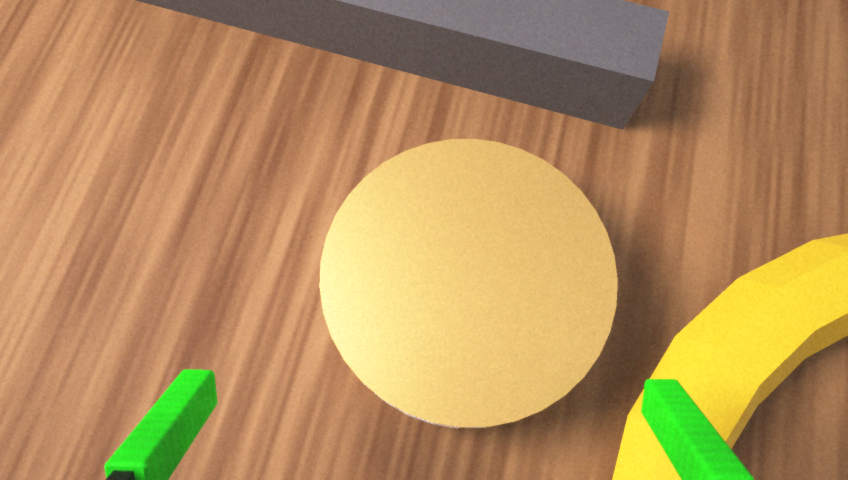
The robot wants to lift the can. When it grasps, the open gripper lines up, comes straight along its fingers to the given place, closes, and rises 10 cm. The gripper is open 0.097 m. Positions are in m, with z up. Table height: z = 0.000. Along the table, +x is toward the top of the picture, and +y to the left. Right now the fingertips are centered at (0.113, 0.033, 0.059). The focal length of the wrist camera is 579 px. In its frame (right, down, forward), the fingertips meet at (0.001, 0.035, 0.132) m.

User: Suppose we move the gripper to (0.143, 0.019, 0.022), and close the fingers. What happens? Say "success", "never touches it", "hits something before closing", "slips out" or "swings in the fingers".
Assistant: success

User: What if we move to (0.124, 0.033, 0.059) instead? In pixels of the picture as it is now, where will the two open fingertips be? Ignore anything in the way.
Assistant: (221, 342) and (636, 350)

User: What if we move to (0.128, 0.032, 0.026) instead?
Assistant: (264, 341) and (599, 347)

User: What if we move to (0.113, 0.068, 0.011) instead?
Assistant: (160, 398) and (474, 405)

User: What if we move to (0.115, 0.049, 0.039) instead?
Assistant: (184, 385) and (554, 392)

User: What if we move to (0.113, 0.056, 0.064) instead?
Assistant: (107, 385) and (548, 394)

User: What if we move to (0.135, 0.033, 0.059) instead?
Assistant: (226, 295) and (631, 302)

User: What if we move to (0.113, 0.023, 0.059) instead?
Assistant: (261, 387) and (687, 395)
